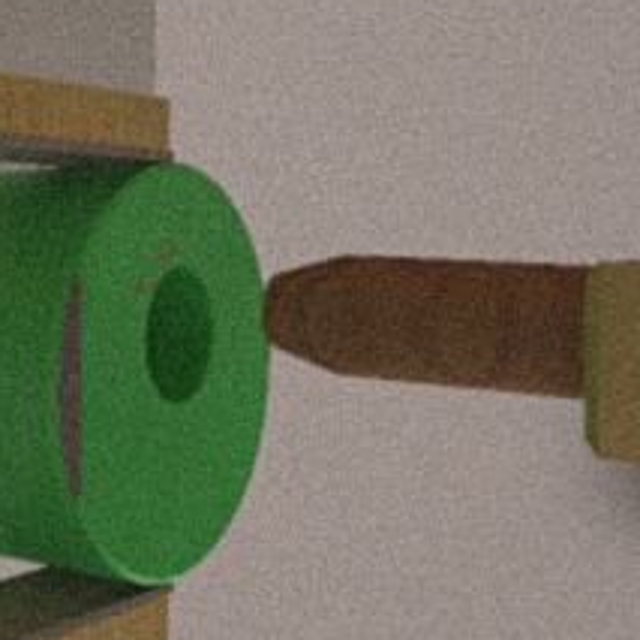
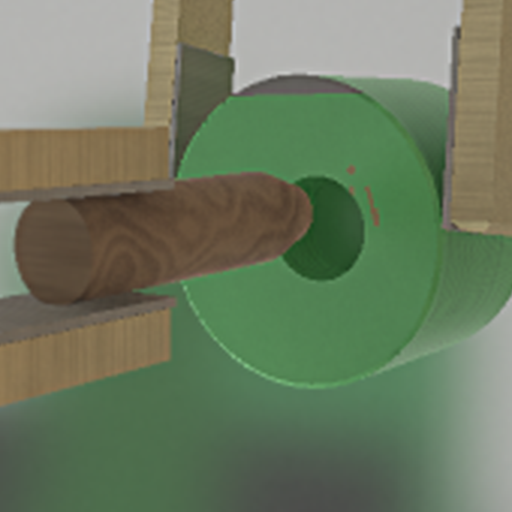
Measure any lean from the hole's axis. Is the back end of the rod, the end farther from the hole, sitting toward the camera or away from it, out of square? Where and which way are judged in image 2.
Away from it

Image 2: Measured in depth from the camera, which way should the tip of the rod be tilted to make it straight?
Away from the camera

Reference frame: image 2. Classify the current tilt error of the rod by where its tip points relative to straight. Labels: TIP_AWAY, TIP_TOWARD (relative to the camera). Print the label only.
TIP_TOWARD

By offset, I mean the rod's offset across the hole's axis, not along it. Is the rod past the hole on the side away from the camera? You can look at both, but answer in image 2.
No

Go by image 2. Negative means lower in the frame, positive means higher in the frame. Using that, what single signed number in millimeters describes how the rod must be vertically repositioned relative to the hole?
-4.1 mm

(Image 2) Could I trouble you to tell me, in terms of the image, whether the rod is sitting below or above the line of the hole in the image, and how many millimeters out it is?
Above, 4.1 mm
